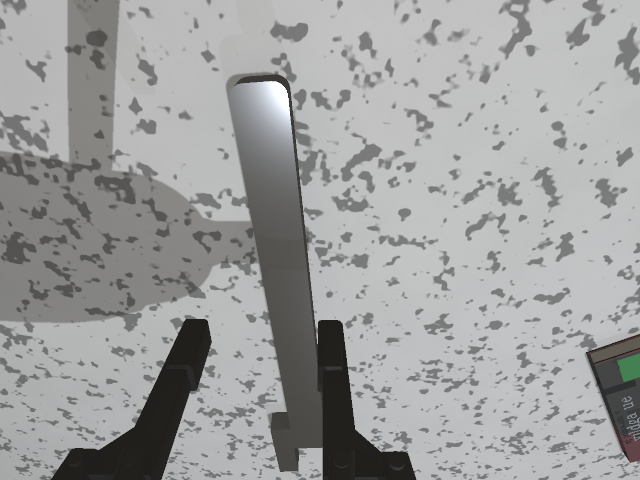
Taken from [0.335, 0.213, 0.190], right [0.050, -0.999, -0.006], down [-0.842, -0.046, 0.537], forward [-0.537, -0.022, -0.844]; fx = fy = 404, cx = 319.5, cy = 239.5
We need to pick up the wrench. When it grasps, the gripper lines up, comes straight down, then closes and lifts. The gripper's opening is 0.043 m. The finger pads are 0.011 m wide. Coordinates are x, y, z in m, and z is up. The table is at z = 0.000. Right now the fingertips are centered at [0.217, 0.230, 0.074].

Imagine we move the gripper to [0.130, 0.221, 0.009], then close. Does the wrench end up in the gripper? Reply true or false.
true

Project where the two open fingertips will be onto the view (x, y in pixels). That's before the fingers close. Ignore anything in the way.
[260, 354] and [326, 355]

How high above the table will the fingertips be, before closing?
0.009 m
